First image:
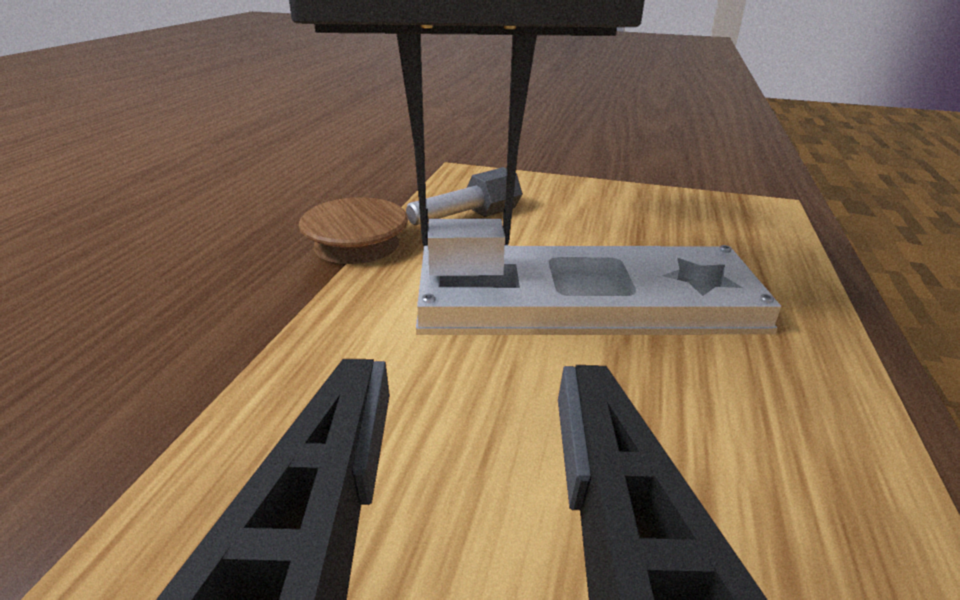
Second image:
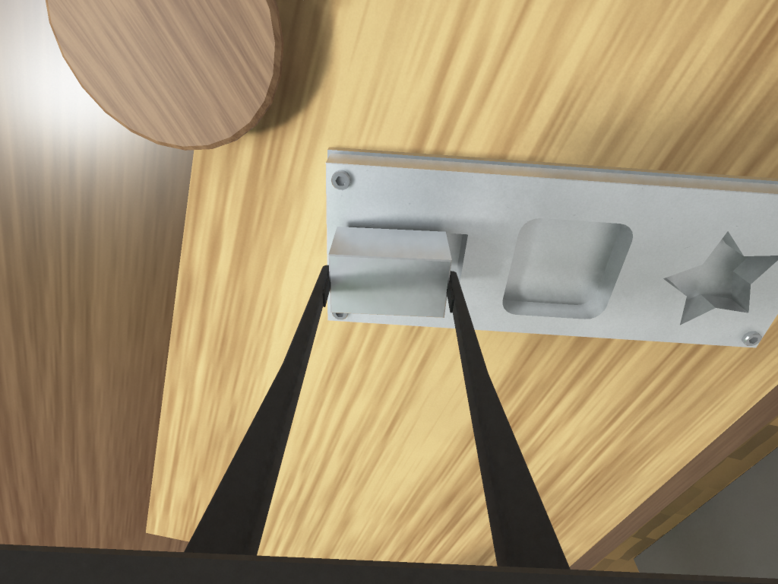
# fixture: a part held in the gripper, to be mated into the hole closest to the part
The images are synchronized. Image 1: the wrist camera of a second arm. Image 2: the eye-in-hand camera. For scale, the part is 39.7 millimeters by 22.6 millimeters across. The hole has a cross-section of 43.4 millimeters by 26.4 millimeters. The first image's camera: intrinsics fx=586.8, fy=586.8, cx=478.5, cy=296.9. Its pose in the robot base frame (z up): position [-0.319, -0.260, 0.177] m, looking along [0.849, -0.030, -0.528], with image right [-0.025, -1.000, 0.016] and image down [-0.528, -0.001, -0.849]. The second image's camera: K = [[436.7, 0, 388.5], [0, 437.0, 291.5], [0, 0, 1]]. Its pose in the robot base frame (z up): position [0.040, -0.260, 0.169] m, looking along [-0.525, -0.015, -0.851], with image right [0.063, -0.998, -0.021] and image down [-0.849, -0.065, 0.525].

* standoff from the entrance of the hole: 3.9 mm
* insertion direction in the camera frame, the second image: [0.02, -0.52, 0.85]
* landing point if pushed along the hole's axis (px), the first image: [465, 271]

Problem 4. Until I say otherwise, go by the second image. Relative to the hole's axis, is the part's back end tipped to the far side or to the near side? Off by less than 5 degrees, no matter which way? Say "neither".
neither

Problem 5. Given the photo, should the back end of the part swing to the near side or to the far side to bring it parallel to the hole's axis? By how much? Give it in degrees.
0 degrees
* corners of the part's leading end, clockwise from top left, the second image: [338, 227], [444, 232], [438, 283], [339, 278]
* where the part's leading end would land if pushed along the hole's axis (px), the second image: [390, 251]
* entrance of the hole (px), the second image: [407, 261]
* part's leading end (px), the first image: [465, 265]

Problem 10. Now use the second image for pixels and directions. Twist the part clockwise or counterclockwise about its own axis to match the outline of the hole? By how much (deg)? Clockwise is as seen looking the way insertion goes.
clockwise, 1 degree

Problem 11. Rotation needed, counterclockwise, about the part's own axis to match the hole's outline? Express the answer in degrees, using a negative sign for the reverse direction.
-1
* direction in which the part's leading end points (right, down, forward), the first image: [-0.02, 0.85, 0.53]
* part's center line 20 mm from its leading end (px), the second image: [388, 283]
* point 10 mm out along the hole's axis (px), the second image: [408, 274]
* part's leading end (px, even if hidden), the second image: [390, 256]
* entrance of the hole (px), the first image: [478, 275]

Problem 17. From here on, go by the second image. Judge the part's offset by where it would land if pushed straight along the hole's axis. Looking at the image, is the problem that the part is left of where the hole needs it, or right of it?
It's left of it.

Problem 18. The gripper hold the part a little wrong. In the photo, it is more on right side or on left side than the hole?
Left side
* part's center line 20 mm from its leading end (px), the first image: [465, 232]
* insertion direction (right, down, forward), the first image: [-0.02, 0.85, 0.53]

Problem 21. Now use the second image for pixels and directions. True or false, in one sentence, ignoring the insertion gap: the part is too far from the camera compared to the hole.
False, it is not too far from the camera.

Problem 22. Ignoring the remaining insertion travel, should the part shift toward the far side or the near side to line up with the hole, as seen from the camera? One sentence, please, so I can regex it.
It should shift toward the far side.
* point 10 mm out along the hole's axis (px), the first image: [478, 259]

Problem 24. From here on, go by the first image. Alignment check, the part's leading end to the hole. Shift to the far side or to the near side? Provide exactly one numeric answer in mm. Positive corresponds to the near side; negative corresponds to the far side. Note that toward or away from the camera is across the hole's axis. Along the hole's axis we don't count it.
3.6

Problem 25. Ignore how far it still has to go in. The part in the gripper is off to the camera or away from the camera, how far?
Away from the camera, 3.6 mm.
